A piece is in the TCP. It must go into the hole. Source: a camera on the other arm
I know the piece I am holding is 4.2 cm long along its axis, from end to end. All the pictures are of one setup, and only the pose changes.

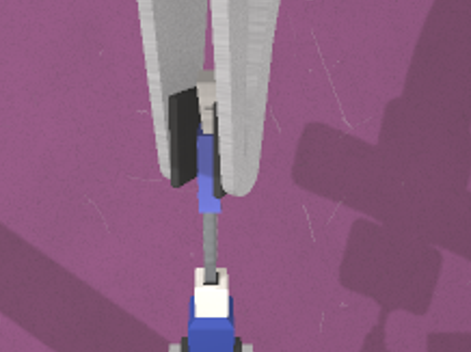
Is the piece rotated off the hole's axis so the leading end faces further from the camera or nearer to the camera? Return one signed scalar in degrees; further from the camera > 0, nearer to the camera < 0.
0
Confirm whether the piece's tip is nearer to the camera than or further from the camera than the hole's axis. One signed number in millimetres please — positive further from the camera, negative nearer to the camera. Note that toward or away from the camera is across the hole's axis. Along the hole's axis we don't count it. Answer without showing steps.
0.2
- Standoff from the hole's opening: 0.2 mm

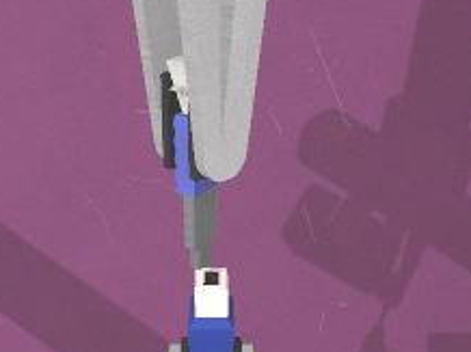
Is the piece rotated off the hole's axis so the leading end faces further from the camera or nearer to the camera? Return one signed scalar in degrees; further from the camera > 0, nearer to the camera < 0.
2
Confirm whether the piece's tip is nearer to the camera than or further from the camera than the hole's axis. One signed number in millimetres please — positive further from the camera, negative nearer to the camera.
-1.9
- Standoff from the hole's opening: 4.7 mm

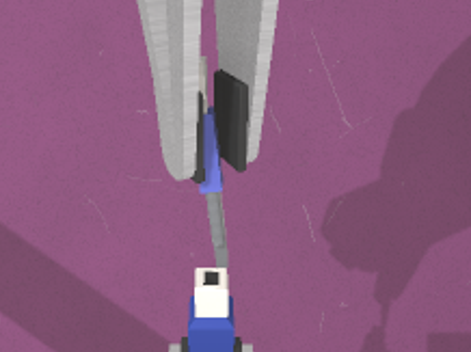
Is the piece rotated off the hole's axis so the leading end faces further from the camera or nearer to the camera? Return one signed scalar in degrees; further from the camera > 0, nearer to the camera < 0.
-6
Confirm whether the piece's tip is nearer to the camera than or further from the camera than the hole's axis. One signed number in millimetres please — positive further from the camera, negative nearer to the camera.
1.3
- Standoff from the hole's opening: 2.8 mm

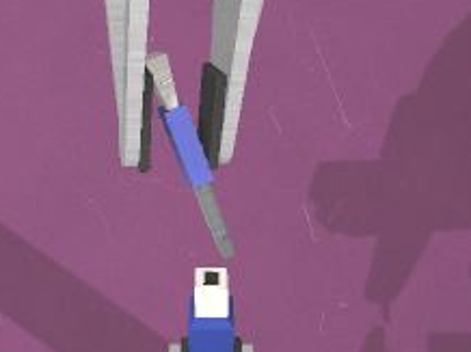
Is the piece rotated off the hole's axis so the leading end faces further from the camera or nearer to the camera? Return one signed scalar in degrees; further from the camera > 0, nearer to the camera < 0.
-2
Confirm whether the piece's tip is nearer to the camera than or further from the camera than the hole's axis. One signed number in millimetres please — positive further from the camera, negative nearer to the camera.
-0.2
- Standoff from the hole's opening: 6.1 mm

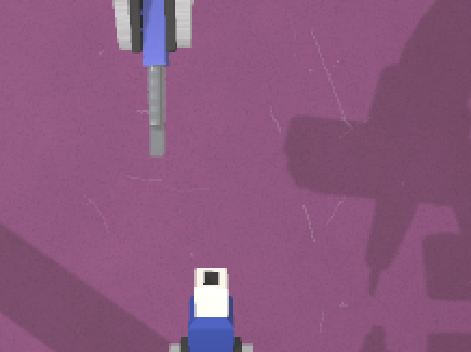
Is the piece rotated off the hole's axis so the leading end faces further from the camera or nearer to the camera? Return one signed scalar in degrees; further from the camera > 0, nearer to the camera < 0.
-11
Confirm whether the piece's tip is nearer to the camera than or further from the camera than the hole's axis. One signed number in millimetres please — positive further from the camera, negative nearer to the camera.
4.6
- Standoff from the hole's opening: 25.7 mm

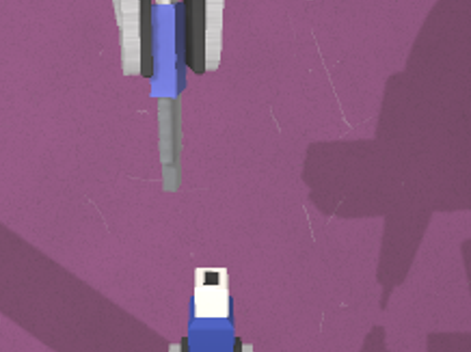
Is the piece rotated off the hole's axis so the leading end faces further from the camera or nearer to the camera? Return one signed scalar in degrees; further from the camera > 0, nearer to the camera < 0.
-2
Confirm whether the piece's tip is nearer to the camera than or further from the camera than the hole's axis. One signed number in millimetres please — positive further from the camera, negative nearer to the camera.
-6.4
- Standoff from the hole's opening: 23.5 mm

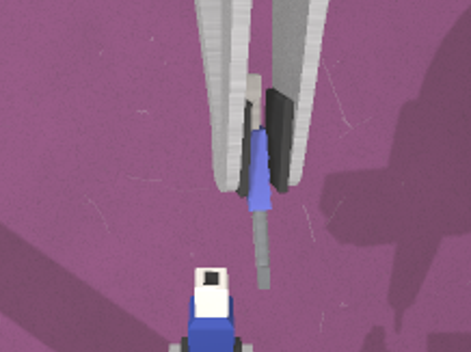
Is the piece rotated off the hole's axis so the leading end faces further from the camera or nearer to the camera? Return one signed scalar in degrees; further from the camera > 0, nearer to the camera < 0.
-9
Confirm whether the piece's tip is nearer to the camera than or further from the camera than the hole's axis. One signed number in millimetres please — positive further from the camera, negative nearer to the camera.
-2.7
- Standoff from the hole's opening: 0.6 mm

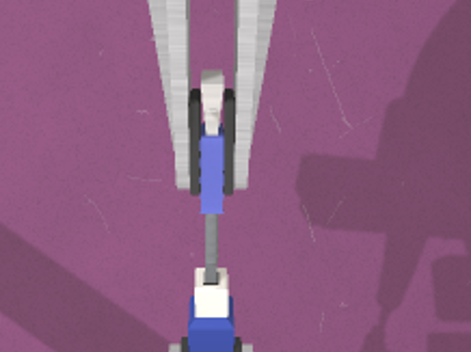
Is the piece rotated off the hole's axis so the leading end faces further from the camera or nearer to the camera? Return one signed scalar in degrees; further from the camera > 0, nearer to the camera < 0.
0
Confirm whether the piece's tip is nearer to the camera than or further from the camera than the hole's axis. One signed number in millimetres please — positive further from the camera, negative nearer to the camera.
0.0
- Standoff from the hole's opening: 0.2 mm
